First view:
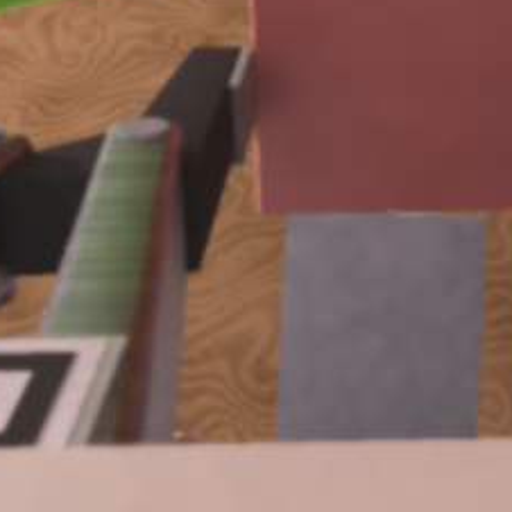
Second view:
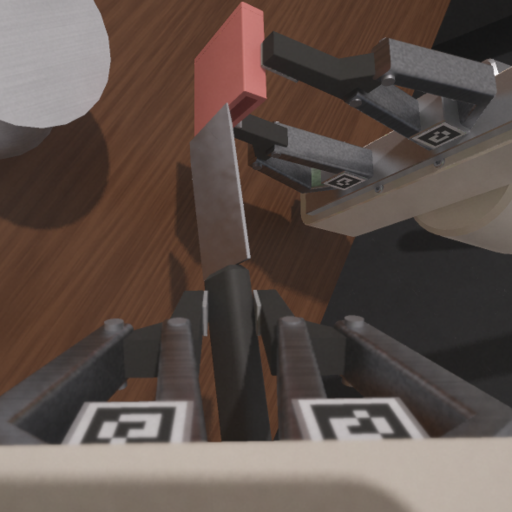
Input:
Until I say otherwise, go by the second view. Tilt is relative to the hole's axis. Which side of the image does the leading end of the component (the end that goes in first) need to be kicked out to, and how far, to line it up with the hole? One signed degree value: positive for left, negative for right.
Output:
-6°

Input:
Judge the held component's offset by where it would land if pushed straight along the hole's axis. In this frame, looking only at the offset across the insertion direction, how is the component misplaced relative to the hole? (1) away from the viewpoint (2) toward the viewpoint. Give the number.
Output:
2

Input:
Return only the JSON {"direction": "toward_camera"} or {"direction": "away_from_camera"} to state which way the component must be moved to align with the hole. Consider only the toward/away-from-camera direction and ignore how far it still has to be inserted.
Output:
{"direction": "away_from_camera"}

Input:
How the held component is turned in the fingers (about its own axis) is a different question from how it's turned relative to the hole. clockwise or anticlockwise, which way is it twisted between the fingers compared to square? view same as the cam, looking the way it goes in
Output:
clockwise

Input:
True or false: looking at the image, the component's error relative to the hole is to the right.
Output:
False
